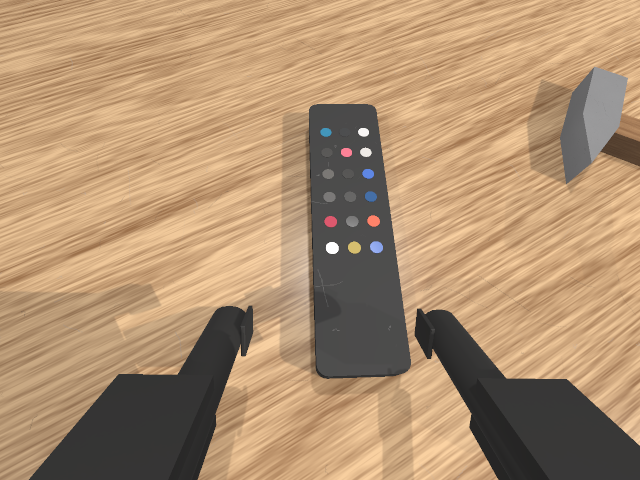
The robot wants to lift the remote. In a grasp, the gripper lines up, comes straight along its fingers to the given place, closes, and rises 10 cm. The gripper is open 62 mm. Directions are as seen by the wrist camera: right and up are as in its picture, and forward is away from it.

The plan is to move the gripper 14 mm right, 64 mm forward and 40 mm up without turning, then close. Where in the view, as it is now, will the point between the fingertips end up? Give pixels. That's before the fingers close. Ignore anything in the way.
(354, 222)

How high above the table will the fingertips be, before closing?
16 mm

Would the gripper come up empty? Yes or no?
No

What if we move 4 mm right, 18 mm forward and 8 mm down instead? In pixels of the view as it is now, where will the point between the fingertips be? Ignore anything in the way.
(343, 328)

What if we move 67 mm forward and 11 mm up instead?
(329, 274)
